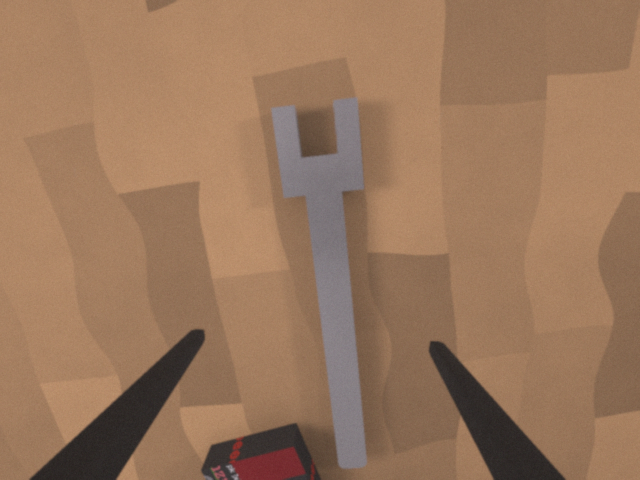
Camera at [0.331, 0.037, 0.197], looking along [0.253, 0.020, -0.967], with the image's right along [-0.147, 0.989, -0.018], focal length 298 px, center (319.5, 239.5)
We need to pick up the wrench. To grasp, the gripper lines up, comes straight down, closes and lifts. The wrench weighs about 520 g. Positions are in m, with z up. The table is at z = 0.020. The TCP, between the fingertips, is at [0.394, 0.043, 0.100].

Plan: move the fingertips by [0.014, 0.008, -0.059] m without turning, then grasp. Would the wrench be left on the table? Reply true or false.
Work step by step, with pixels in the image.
Open fingertips: [258, 301] and [403, 308]
Their height above the table: 0.021 m
Way in: clear.
Between the pads: nothing. They close 0.009 m short of it.
Answer: true
